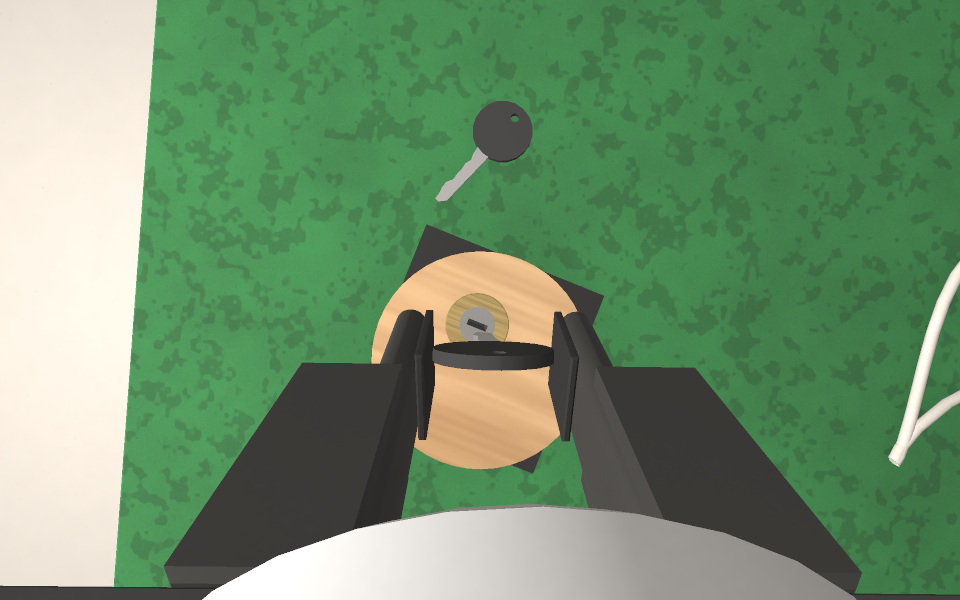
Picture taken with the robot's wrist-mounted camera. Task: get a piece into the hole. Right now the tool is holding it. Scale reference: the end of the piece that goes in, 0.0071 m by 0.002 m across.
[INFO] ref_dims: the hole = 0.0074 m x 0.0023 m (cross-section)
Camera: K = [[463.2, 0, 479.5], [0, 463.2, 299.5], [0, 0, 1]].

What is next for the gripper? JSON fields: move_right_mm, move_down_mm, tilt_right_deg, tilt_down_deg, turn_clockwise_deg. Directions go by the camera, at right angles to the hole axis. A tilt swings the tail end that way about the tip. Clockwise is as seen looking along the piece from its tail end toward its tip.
{"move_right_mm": -0.6, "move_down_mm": -2.5, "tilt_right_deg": -4, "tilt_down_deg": -1, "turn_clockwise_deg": 21}
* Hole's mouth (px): (477, 325)
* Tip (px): (479, 335)
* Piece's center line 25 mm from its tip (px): (485, 344)
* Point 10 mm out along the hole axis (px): (477, 326)
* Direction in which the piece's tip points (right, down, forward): [-0.07, -0.02, 1.00]
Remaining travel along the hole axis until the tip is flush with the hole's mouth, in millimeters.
Can't tell exactly when looking along the axis: roughly 6 to 24 mm. A look from the side would help.
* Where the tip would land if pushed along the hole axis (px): (478, 331)
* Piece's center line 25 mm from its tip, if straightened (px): (479, 342)
